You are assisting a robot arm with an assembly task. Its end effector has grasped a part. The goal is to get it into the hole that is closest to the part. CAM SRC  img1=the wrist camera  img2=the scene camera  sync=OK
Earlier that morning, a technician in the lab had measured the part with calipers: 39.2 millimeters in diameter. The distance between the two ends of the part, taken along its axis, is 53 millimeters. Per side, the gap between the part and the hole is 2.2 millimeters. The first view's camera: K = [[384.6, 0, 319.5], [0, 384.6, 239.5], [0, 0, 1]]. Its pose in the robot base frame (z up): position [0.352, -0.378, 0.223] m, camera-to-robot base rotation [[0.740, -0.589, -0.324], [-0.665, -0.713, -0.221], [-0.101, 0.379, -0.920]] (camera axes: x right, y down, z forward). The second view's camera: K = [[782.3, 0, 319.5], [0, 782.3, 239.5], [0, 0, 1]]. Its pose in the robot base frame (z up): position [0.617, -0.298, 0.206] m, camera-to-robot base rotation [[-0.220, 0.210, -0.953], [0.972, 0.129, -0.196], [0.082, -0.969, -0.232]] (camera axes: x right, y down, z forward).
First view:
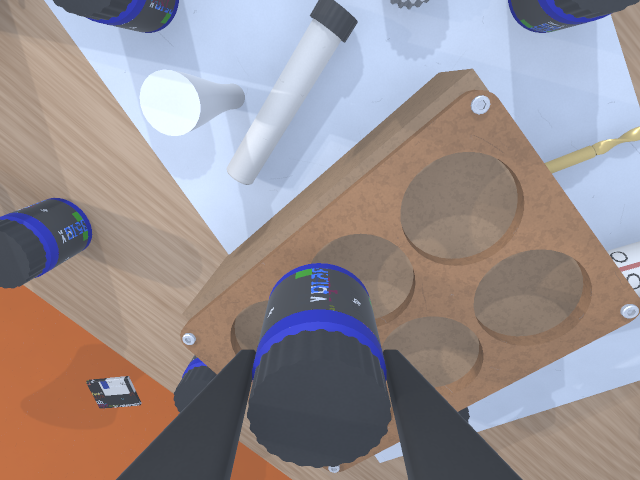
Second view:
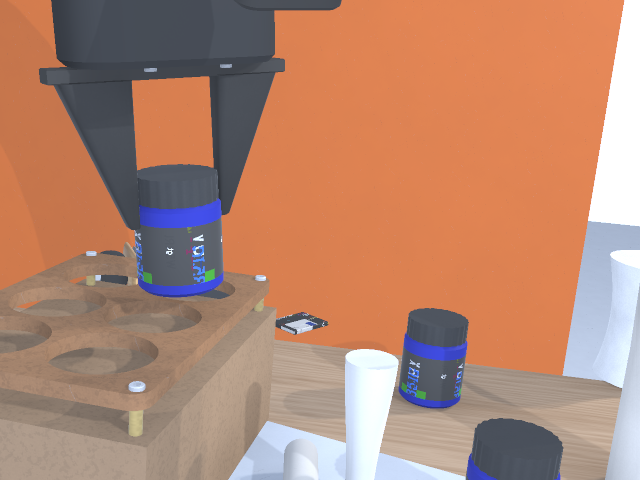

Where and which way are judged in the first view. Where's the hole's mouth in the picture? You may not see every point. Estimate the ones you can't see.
(360, 283)
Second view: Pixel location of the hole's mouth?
(153, 315)
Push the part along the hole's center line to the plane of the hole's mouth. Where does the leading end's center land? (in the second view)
(180, 308)
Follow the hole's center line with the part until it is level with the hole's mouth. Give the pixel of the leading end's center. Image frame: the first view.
(322, 290)
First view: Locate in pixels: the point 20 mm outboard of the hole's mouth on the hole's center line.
(360, 310)
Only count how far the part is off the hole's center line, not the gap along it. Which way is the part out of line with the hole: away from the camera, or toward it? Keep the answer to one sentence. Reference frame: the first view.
It is out of line away from the camera.
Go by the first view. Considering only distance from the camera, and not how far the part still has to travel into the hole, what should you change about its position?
Move it closer to the camera
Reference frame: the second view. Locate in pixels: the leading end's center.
(181, 283)
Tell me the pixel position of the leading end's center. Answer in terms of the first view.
(319, 306)
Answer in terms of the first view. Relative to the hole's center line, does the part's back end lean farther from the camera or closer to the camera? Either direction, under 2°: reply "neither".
neither
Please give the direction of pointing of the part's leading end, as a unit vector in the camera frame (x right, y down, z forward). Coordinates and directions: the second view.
[0.00, 0.96, 0.29]
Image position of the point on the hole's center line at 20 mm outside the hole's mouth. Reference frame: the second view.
(154, 273)
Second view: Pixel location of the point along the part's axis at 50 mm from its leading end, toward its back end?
(175, 178)
